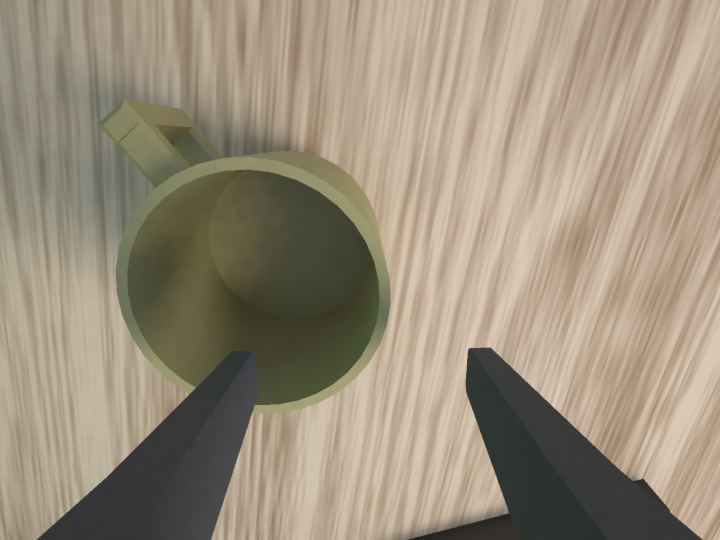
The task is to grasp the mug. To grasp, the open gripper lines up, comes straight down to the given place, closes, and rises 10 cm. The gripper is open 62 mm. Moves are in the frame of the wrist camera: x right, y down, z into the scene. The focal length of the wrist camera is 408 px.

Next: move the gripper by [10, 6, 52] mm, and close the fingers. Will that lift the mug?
No.

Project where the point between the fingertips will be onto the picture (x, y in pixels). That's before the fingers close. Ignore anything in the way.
[384, 354]
